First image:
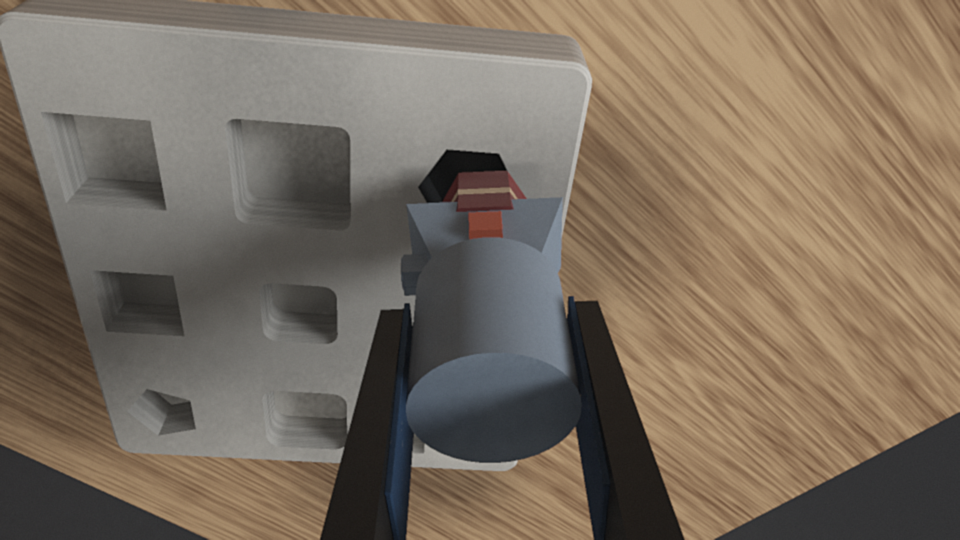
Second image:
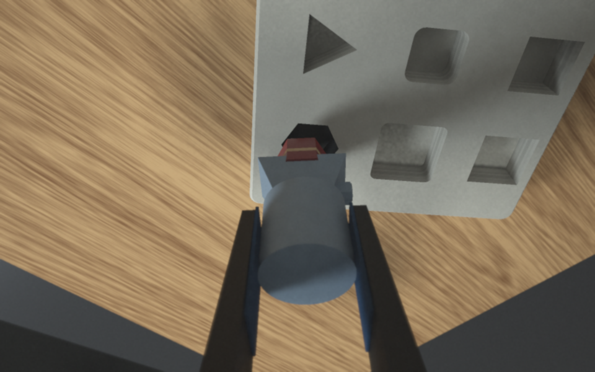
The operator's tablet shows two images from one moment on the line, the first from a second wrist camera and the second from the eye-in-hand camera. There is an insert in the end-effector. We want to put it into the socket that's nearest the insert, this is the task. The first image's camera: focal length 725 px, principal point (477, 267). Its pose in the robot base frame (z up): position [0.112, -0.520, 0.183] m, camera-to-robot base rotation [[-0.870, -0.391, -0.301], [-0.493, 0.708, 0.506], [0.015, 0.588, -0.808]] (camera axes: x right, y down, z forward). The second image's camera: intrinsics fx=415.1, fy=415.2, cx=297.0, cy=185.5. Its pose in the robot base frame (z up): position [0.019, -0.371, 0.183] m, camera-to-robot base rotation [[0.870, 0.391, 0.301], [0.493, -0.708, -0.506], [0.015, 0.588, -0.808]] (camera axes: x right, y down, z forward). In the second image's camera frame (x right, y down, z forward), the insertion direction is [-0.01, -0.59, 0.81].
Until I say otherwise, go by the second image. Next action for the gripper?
Turn the insert 8° clockwise, as seen from its back end. Move the insert 0.004 m to the right. Then slide it straight in.
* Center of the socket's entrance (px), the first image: (468, 191)
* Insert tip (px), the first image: (484, 206)
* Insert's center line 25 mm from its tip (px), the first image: (487, 271)
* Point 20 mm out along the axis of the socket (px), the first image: (469, 238)
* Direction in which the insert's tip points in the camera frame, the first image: [-0.01, -0.59, 0.81]
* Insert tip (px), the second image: (301, 157)
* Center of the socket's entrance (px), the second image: (310, 146)
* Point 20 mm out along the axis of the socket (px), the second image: (312, 173)
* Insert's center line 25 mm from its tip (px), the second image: (303, 195)
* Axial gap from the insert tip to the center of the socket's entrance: 0.008 m
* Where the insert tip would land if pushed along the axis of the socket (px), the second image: (301, 147)
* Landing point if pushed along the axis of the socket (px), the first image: (483, 189)
